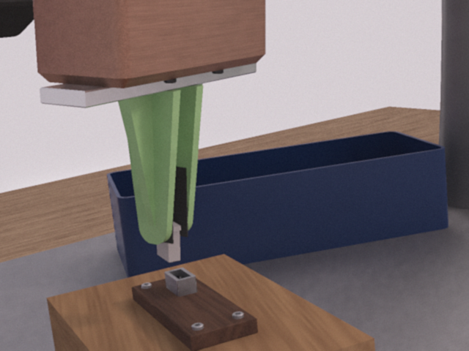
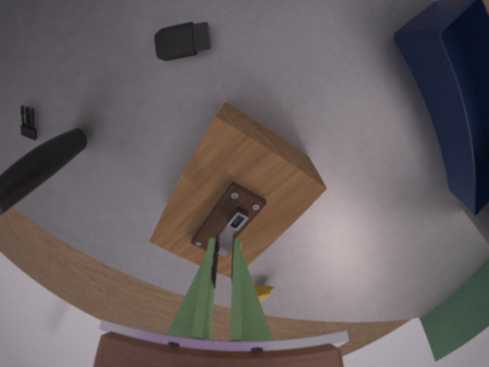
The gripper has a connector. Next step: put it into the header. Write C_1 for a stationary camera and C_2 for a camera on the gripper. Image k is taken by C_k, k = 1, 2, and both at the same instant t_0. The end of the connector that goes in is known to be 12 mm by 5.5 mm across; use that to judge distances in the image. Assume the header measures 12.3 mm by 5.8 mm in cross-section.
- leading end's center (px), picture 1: [168, 257]
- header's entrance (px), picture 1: [179, 274]
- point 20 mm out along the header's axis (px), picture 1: [174, 231]
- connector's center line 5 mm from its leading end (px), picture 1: [168, 246]
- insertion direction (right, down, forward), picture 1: [0.10, 0.97, 0.22]
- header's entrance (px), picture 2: [237, 222]
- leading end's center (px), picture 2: [226, 231]
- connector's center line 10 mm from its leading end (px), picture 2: [225, 242]
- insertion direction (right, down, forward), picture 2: [0.03, -0.51, 0.86]
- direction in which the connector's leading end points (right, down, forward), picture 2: [0.00, -0.59, 0.81]
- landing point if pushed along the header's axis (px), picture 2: [228, 221]
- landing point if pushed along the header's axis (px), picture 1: [171, 279]
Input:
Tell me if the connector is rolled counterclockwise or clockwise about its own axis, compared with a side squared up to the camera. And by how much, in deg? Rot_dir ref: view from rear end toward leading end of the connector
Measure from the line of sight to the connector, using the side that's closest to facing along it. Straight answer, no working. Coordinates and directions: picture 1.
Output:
counterclockwise, 25 degrees
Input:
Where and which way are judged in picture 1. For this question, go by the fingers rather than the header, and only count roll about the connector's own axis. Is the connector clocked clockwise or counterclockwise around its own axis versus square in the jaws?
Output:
clockwise
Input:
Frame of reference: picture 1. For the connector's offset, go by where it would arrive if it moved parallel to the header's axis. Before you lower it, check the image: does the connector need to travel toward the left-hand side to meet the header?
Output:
No
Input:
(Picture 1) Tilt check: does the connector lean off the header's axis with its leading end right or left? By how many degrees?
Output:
left, 5 degrees
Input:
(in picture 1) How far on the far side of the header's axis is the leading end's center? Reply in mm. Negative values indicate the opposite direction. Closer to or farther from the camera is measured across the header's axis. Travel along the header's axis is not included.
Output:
-5.3
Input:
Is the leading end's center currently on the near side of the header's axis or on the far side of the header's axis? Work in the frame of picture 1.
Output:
near side
